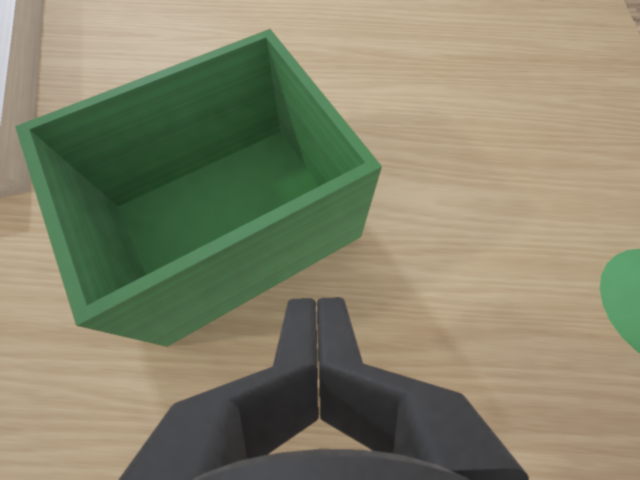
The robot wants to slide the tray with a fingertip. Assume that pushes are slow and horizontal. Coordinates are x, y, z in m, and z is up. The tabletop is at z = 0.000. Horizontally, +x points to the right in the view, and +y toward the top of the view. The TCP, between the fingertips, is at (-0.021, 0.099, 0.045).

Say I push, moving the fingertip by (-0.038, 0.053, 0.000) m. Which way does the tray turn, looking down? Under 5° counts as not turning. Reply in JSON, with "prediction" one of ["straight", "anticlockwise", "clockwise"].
{"prediction": "straight"}

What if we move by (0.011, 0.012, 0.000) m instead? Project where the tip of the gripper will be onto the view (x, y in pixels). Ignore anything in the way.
(349, 288)

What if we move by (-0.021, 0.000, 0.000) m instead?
(248, 324)

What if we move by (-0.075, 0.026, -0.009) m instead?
(111, 256)

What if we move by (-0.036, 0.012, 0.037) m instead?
(153, 242)

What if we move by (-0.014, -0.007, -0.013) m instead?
(276, 352)

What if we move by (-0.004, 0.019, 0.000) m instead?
(306, 266)

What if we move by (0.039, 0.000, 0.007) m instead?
(451, 321)

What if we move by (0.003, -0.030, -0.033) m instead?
(324, 421)
